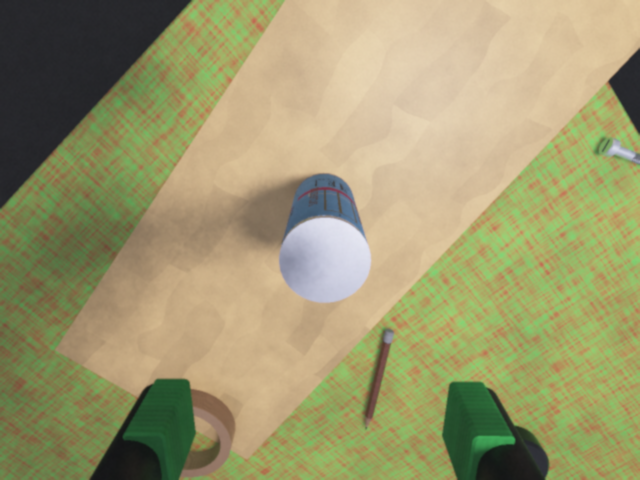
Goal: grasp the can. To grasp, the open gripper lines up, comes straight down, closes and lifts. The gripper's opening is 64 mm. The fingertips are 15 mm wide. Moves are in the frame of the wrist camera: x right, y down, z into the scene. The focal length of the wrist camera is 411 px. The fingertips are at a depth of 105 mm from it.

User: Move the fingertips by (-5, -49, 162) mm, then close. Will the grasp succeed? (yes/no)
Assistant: no

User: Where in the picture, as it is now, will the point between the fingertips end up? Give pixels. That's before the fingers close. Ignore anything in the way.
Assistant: (311, 230)

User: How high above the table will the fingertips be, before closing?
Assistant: 100 mm

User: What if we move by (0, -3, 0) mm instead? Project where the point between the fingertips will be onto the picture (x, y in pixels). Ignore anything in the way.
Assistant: (319, 396)

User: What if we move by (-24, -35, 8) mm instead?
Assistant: (232, 267)

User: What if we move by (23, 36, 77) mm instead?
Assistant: (371, 417)

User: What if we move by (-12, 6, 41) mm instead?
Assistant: (285, 377)

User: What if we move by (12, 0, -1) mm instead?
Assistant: (368, 410)
